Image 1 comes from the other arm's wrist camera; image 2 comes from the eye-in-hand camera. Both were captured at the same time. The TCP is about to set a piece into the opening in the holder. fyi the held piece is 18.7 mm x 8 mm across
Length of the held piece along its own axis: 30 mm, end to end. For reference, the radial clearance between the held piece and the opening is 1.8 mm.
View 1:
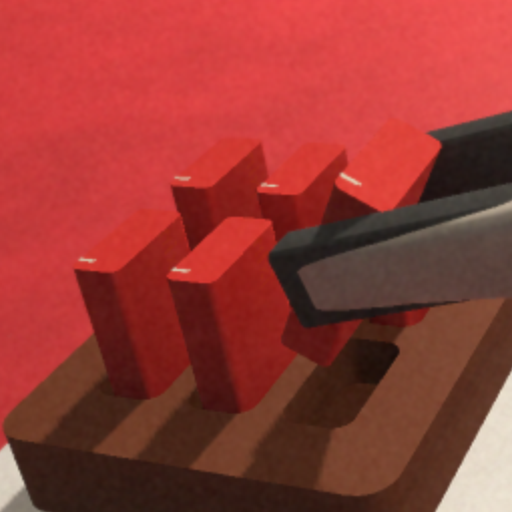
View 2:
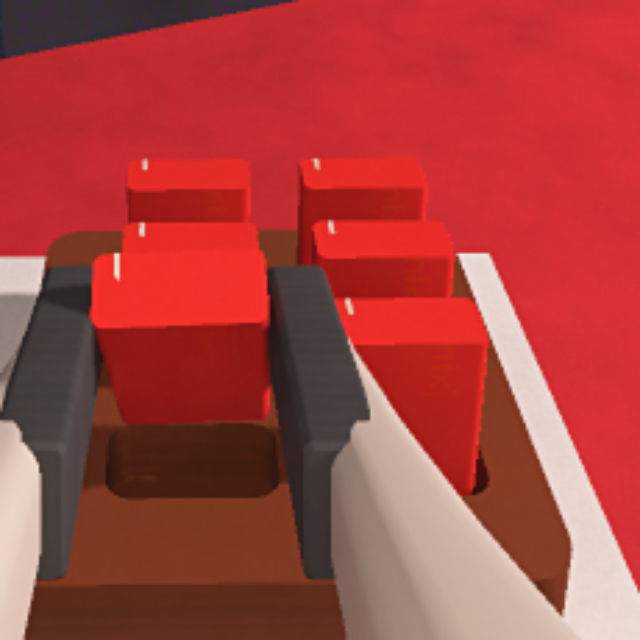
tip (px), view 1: [331, 317]
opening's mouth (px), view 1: [342, 380]
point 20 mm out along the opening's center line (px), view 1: [320, 267]
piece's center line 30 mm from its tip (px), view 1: [389, 165]
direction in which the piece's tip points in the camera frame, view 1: [-0.34, 0.65, 0.68]
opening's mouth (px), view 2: [192, 459]
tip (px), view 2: [194, 388]
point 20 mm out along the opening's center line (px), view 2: [192, 332]
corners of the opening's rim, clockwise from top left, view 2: [109, 424], [273, 423], [282, 497], [103, 499]
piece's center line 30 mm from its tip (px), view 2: [179, 288]
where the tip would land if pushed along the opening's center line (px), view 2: [194, 459]
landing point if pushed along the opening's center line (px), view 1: [343, 379]
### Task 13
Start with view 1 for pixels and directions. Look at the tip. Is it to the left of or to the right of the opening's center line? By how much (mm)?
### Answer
right, 0.1 mm
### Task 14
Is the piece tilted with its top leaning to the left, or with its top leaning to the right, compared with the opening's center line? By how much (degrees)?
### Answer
right, 22°
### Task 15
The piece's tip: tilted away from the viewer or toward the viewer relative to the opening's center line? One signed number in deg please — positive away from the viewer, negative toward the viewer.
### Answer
18
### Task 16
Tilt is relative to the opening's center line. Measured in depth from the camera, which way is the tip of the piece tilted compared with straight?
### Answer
Away from the camera
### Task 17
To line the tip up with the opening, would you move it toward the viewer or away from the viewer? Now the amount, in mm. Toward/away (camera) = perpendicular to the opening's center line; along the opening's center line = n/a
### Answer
toward, 0.3 mm
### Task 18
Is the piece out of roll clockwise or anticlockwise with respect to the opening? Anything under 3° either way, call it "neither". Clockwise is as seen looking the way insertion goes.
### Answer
neither
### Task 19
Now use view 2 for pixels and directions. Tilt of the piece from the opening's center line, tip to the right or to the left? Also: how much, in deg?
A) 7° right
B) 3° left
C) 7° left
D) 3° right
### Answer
D
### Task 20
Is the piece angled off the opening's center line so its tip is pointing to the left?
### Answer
no
